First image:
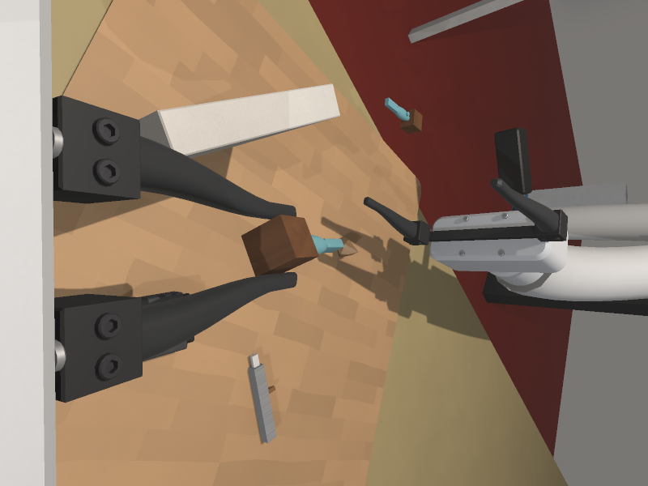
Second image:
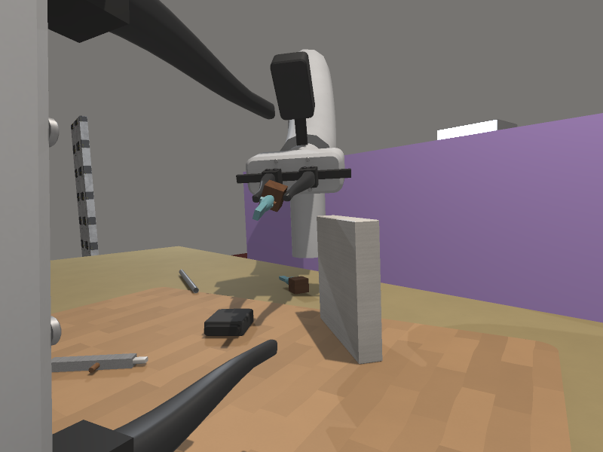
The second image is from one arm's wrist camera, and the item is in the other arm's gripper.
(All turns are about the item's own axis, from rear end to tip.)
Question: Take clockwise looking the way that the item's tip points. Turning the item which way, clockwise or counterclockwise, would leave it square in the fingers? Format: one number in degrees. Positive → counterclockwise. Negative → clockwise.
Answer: -23
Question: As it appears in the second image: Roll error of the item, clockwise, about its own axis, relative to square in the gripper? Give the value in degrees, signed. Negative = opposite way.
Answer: 23
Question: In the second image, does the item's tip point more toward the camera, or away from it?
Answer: Toward
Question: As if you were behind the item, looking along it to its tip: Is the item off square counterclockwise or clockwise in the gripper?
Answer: Counterclockwise
